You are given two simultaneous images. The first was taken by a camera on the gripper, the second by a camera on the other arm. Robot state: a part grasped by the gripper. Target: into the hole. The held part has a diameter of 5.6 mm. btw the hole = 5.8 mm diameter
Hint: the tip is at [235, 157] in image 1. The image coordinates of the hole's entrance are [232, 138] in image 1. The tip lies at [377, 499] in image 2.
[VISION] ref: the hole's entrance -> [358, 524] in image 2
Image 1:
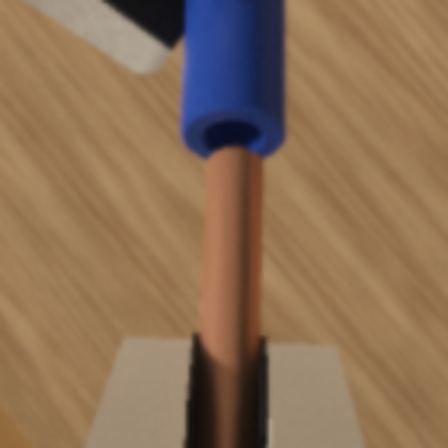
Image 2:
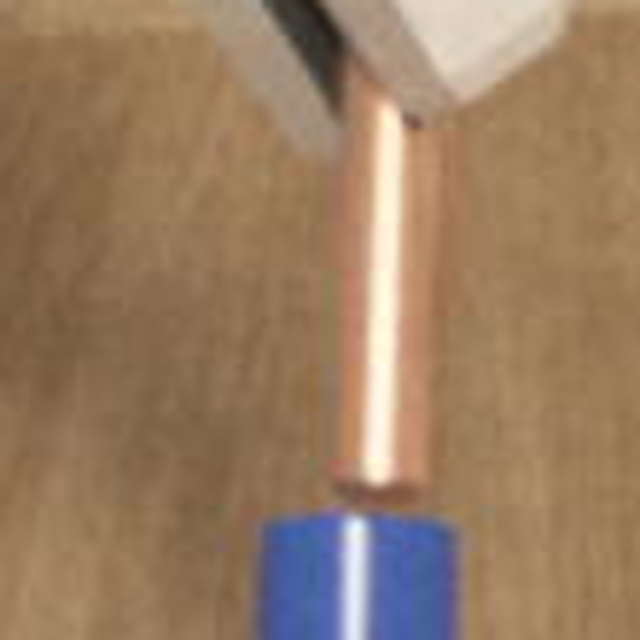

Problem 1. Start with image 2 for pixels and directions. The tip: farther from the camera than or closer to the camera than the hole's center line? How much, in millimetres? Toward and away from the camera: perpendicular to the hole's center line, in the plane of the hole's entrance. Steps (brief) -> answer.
Image 2: tip at [377, 499], hole at [358, 524]
Image 1: tip at [235, 157], hole at [232, 138]
Let g be the gap along the axis, d the offset away from image 2's camera, and s the offset to the right in image 2
s ≈ 1.0 mm
In image 2 it looks 1.3 mm out along the axis: 0.99 g - 0.11 d = 1.3
In image 1 it looks 0.3 mm across the axis (right is positive): 0.91 d - 0.41 s = 0.3
Solving: g = 1.4 mm, d = 0.8 mm
So: 0.8 mm farther

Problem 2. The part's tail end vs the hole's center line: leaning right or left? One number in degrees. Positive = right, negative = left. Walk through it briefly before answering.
Tip at [377, 499]
10 mm back along its center line: [384, 313]
If it were straight, that would be at [381, 313]
The difference has a component of 3.2 px right
At about 18.56 px/mm, that's 3.2 / 18.56 = 0.2 mm
Its tail end leans asin(0.2 / 10) = 1° that way, so its tip points left
So: 1

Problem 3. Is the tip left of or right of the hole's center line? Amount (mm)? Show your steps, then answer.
Tip at [377, 499], hole at [358, 524]
Gap along the axis ≈ 1.4 mm
Pushed straight in, it lands at [377, 526]
Its miss has a component of 18.6 px right
Scale that way ≈ 18.89 px/mm
Offset = 18.6 / 18.89 = 1.0 mm
So: 1.0 mm right

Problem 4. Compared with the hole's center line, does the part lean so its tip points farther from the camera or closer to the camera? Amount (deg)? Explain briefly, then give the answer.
Tip at [377, 499]
10 mm back along its center line: [384, 313]
If it were straight, that would be at [381, 313]
The difference has a component of 0.1 px closer to the camera
At about 3.4 px/mm, that's 0.1 / 3.4 = 0.0 mm
Its tail end leans asin(0.0 / 10) = 0° that way
So: 0°

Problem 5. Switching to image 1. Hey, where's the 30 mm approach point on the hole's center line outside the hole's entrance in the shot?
[225, 425]

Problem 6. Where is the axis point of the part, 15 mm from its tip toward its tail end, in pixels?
[231, 294]

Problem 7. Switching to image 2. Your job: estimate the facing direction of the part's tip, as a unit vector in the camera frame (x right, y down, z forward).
[-0.04, 0.98, -0.20]

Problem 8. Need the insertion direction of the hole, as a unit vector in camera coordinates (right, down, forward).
[-0.02, 0.98, -0.20]

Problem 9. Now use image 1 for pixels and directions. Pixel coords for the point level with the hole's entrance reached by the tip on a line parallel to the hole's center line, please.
[236, 145]
